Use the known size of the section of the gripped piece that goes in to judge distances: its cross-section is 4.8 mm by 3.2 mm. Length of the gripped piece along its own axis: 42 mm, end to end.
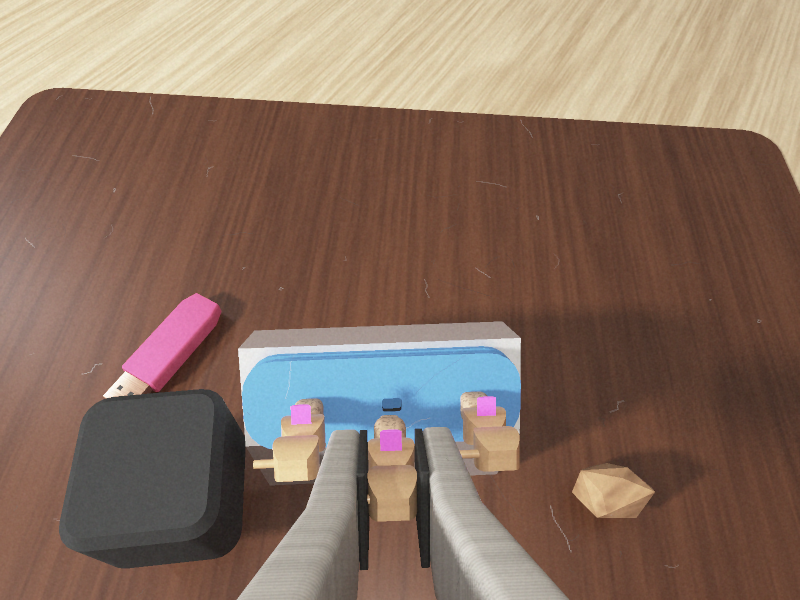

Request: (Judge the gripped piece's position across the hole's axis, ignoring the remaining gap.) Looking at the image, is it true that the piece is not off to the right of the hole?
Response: Yes

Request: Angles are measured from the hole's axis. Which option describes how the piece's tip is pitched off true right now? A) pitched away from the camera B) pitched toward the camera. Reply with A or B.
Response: B

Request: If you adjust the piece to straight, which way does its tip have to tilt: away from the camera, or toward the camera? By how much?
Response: Away from the camera, 2 degrees

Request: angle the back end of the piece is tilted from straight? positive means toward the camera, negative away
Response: -2°
